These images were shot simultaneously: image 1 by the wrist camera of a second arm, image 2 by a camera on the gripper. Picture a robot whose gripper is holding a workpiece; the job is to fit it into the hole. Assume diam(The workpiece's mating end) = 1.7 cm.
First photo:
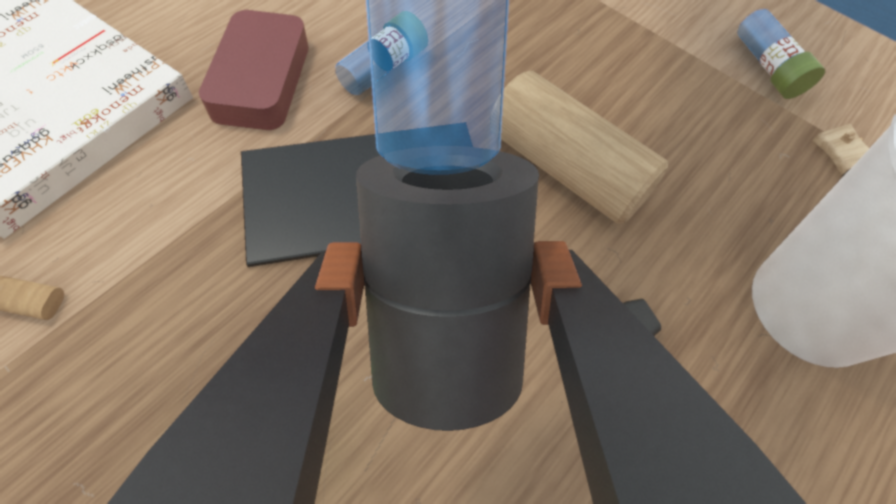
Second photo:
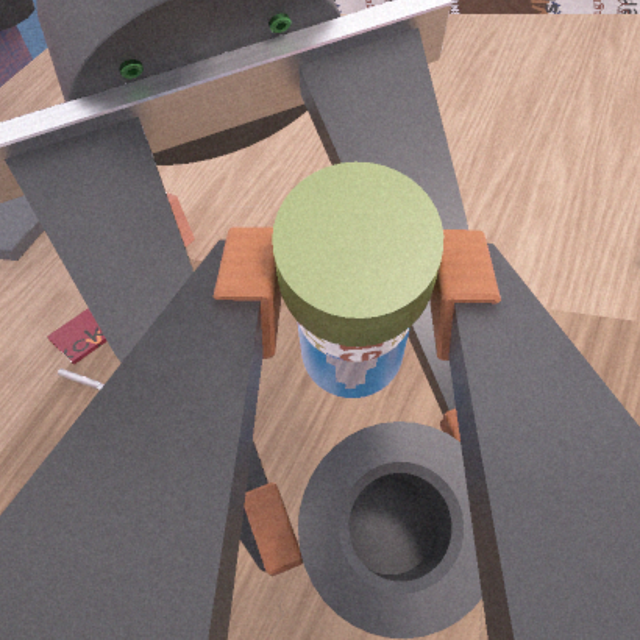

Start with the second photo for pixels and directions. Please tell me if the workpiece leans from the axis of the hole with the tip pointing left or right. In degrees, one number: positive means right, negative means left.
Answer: +3
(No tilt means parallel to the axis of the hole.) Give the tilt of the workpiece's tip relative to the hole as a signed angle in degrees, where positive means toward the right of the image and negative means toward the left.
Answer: +3°
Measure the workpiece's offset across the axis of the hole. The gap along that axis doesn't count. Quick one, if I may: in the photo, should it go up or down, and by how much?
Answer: Down, 28.1 mm
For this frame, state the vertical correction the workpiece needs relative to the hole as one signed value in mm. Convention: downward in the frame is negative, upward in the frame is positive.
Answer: -28.1 mm
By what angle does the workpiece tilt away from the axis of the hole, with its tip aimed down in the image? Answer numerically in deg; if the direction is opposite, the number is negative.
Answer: +6
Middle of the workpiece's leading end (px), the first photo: (438, 150)
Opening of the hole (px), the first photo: (447, 170)
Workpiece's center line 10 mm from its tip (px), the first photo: (438, 77)
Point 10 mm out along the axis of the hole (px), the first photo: (447, 119)
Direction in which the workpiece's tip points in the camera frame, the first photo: [0.00, 0.83, 0.55]
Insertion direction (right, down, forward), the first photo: [0.00, 0.89, 0.45]
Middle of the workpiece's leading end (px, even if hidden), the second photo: (352, 349)
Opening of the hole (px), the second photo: (401, 526)
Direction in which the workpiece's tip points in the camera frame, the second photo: [-0.02, 0.40, 0.92]
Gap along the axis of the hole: 12.7 mm
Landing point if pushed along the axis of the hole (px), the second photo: (348, 362)
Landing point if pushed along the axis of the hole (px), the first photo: (439, 233)
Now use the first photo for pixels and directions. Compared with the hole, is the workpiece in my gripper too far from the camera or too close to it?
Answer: It's too close to the camera.
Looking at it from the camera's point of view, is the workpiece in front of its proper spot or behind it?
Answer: front
